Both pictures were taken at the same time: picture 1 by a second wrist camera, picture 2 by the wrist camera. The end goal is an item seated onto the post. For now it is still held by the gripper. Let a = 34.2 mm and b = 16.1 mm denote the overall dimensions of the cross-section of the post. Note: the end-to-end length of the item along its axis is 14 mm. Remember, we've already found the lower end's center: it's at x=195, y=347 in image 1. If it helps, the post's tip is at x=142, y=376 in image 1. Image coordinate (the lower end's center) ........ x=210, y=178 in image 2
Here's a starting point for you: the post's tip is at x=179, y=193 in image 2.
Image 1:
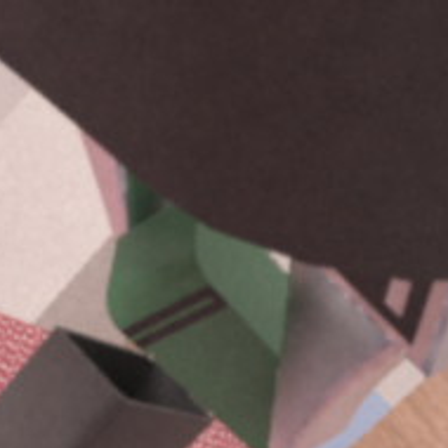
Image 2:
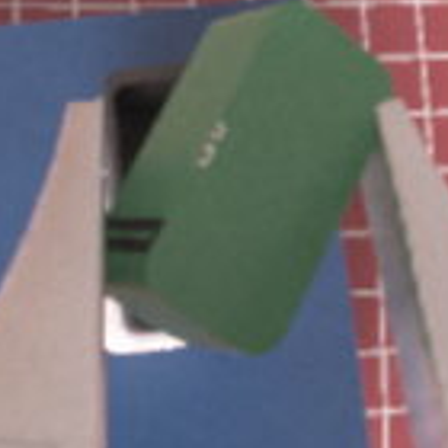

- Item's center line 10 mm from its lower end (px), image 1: x=253, y=321
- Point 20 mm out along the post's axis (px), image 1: x=236, y=279
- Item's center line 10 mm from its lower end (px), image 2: x=257, y=176
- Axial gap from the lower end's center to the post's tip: 8.7 mm
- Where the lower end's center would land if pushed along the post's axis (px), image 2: x=202, y=189
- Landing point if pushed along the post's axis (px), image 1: x=154, y=390

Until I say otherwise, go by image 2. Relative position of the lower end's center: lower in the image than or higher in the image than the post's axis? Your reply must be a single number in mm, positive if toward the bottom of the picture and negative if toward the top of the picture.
-0.4

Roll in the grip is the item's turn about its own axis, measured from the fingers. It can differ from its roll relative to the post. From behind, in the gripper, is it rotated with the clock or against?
with

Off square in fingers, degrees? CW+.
+31°

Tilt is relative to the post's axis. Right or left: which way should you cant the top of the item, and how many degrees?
Left, 25 degrees

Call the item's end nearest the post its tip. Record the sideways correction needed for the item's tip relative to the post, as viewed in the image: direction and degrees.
Right, 25°

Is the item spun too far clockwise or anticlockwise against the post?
clockwise

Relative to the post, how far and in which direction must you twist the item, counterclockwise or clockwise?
Twist it 36° counterclockwise.

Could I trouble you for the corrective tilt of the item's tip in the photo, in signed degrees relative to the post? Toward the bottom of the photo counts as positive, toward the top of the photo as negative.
+7°

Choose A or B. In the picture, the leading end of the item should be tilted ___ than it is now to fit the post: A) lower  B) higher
A

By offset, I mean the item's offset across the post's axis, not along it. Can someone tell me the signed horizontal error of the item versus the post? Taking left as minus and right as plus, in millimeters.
+2.9 mm

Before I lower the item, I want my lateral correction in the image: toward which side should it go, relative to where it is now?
The left.
